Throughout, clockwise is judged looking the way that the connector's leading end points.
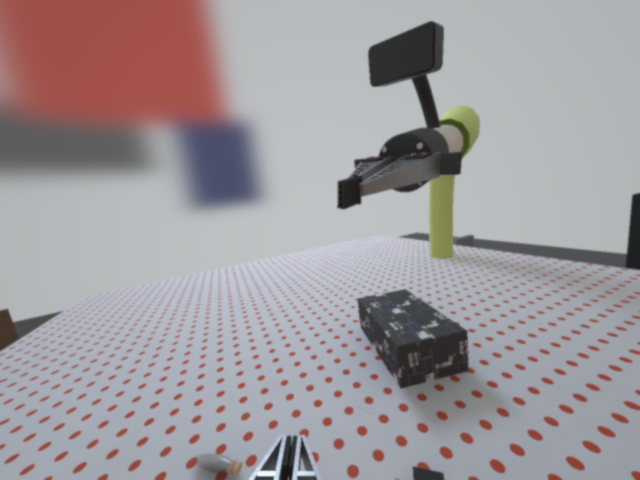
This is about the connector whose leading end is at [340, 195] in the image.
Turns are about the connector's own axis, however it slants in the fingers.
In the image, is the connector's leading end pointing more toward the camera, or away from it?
Toward

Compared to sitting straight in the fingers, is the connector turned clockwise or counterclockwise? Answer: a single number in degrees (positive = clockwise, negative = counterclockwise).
-6

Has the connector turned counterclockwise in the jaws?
Yes
